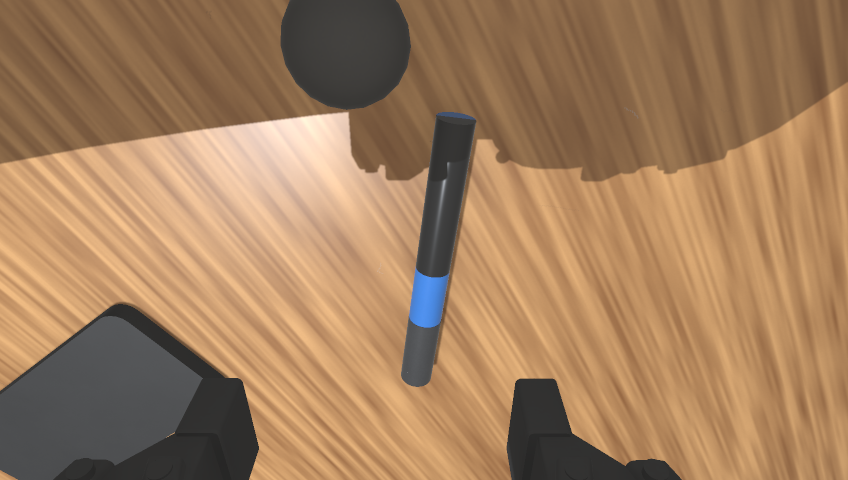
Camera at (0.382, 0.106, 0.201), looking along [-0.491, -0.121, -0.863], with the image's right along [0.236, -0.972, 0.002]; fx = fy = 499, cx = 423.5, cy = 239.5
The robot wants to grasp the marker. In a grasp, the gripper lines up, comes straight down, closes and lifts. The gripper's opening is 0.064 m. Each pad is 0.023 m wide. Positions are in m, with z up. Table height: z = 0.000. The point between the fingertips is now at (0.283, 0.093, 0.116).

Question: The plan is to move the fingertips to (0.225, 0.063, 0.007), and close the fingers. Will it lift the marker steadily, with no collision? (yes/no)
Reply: yes

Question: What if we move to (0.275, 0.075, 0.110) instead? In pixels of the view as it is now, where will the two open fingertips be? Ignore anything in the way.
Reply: (324, 426) and (561, 426)

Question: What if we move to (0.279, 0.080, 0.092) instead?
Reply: (320, 364) and (536, 365)

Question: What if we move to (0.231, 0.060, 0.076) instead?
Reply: (362, 434) and (532, 434)
